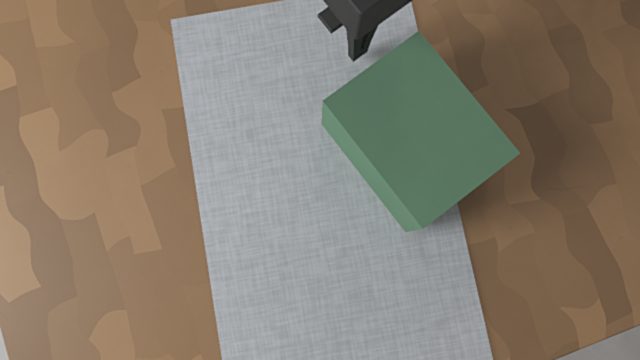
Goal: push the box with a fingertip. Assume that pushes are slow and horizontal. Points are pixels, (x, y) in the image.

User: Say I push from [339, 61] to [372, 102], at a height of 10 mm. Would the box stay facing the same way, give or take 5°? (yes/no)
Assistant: yes
